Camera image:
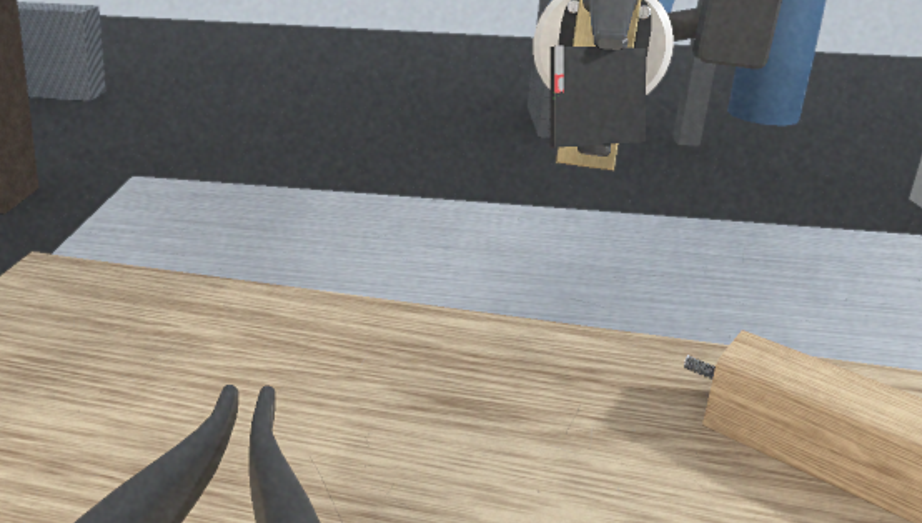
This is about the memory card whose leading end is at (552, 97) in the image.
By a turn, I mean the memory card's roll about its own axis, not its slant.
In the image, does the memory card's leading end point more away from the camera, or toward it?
Toward
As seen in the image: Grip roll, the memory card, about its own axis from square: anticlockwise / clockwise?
Anticlockwise
